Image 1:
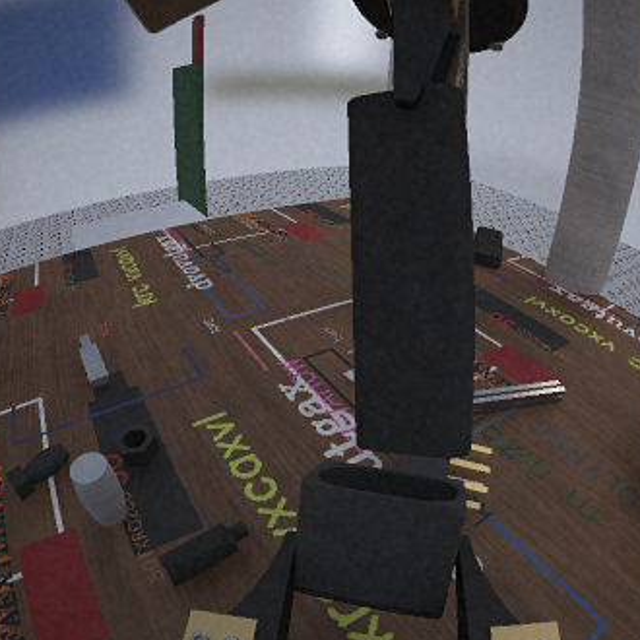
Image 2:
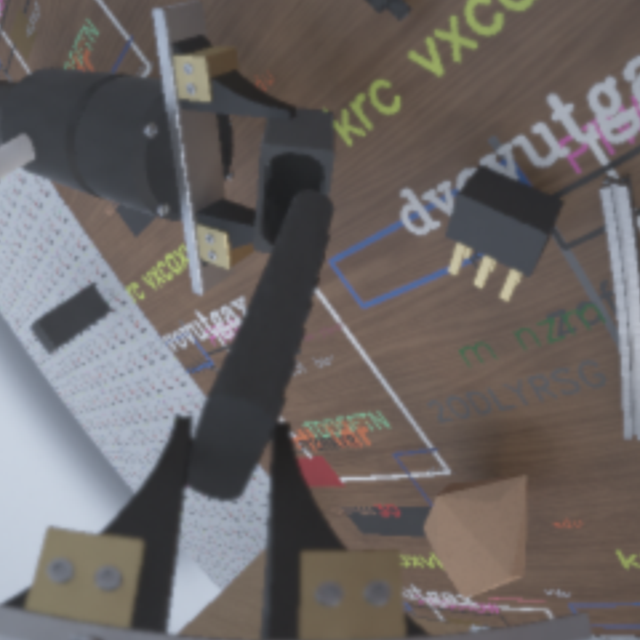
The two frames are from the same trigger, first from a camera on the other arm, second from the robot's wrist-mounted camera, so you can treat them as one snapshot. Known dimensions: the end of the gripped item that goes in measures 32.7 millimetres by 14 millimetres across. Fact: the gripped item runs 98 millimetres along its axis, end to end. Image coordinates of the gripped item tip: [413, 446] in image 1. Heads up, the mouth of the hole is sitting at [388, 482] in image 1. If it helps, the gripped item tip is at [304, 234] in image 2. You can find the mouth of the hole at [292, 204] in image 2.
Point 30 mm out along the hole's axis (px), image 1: [401, 374]
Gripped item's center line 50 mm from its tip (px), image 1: [412, 264]
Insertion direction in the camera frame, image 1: [-0.11, 0.99, 0.07]
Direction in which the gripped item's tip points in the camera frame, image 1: [0.03, 0.99, 0.16]
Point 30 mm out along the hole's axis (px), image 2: [285, 256]
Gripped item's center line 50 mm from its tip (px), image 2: [274, 320]
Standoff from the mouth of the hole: 10 mm
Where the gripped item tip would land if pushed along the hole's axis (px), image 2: [305, 218]
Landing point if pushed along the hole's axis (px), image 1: [408, 479]
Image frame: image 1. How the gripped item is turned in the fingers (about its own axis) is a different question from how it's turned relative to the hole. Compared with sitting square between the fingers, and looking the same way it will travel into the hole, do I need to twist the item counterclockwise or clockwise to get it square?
counterclockwise
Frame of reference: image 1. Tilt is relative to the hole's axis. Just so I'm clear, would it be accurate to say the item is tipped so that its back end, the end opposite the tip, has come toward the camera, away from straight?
Yes
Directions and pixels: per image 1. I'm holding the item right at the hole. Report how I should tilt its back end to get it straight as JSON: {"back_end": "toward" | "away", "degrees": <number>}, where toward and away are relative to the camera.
{"back_end": "away", "degrees": 6}
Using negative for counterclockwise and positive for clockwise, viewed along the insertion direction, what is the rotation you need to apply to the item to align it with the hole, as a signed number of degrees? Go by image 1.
-10°
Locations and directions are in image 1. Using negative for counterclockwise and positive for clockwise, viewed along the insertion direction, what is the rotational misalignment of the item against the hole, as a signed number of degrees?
+10°
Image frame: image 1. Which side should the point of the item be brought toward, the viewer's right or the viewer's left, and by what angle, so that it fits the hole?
The viewer's left, 7°
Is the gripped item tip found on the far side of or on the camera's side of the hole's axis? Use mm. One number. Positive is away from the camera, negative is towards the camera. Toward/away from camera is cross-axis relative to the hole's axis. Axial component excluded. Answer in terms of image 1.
5
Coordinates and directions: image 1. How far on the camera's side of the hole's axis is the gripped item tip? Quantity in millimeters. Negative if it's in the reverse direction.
-5
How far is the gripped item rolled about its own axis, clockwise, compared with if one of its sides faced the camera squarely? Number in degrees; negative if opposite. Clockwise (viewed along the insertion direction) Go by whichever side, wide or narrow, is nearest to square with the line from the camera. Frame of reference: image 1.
15
